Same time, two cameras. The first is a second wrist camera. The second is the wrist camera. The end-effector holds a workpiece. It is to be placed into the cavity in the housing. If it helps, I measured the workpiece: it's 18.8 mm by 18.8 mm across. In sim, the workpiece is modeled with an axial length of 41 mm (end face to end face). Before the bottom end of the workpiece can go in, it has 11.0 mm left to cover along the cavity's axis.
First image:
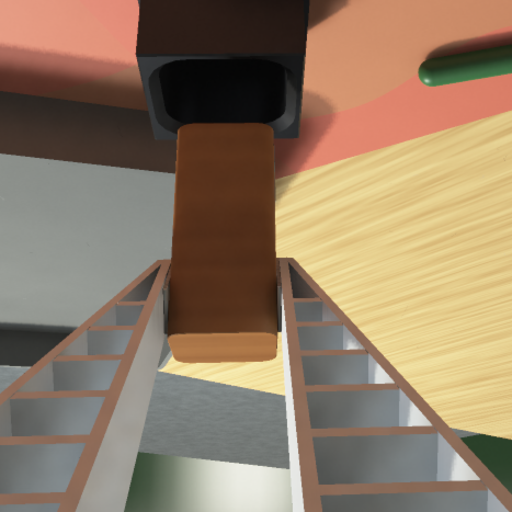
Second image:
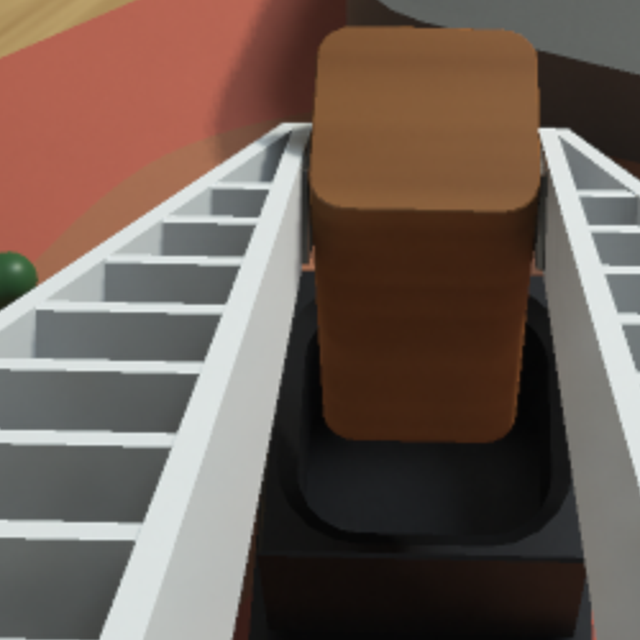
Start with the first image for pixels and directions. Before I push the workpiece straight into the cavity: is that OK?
Yes. It's lined up and straight, so push it straight in.

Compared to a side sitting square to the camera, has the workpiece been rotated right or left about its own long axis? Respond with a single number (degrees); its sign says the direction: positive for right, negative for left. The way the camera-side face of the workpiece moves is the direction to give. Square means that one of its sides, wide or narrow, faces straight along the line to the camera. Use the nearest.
-3

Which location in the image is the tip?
(226, 146)

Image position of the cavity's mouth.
(224, 101)

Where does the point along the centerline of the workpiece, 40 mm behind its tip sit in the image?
(224, 343)

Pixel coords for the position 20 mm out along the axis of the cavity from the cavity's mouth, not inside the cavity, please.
(223, 186)

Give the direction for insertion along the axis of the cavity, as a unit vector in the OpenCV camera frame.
[-0.03, -0.85, 0.52]

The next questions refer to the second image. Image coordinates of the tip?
(420, 355)

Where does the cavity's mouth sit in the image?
(425, 406)

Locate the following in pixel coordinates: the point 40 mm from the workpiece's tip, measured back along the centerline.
(425, 122)

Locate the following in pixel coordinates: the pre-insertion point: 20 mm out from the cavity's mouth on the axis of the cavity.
(428, 310)

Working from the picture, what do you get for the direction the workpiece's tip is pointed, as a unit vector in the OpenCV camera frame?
[-0.01, 0.63, 0.78]

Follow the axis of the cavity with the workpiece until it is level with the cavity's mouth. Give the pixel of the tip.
(419, 406)

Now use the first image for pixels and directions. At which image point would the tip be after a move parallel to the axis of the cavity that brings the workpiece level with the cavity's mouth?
(227, 101)
